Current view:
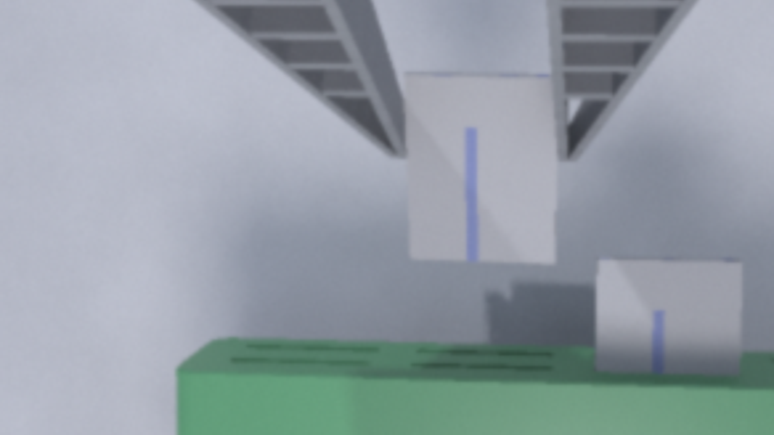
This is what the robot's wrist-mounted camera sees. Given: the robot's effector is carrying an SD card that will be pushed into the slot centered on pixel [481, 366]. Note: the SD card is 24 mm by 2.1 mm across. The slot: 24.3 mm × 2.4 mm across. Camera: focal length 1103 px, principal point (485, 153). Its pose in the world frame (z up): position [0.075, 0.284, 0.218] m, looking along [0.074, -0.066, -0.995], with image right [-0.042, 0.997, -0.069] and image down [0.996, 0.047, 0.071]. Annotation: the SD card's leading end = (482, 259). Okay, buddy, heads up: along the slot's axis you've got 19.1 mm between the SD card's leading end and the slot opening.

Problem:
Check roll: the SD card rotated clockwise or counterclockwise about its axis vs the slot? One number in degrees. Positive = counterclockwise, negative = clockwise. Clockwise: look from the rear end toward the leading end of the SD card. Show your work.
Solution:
Across its leading end, its midline runs from (411, 256) to (555, 261)
Matched to the slot, that would run from (411, 257) to (555, 261)
So it's rolled about 2° clockwise
=> -2
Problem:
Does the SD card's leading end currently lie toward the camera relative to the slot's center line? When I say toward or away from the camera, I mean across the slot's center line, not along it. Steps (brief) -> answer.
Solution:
Leading end at (482, 259), slot at (481, 366)
Gap along the axis ≈ 19.1 mm
Pushed straight in, it lands at (481, 372)
Its miss has a component of 6.1 px toward the camera
Scale that way ≈ 1.58 px/mm
Offset = 6.1 / 1.58 = 3.9 mm
=> Yes
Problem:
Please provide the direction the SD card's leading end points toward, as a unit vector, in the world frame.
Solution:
[0.96, 0.03, -0.29]
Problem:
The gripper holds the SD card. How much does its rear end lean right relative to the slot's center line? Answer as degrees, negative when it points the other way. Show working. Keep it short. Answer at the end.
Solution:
Leading end at (482, 259)
30 mm back along its center line: (481, 86)
If it were straight, that would be at (484, 77)
The difference has a component of 3.5 px left
At about 6.25 px/mm, that's 3.5 / 6.25 = 0.6 mm
Its rear end leans asin(0.6 / 30) = 1° that way, so its leading end points right
=> -1
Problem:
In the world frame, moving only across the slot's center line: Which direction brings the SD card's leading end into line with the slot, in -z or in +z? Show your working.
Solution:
Move right ≈ -0.1 mm, along [-0.03, 1.00, -0.07]
Move away from the camera ≈ 3.9 mm, along [0.00, -0.07, -1.00]
z: -0.1 × -0.07 + 3.9 × -1.0 = -3.9 mm
=> -z
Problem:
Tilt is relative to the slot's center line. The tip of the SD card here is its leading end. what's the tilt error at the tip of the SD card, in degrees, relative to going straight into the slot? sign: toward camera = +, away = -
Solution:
-17°
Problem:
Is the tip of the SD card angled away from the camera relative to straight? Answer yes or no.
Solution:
yes
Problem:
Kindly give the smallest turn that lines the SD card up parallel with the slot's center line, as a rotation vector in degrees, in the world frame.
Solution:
[1, -17, 0]
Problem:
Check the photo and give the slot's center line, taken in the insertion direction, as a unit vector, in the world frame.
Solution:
[1.00, 0.03, 0.00]
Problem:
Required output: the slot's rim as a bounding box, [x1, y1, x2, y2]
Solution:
[409, 362, 552, 370]
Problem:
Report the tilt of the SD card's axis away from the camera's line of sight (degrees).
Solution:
63
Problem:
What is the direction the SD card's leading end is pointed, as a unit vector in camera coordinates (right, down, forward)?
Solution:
[0.01, 0.93, 0.36]
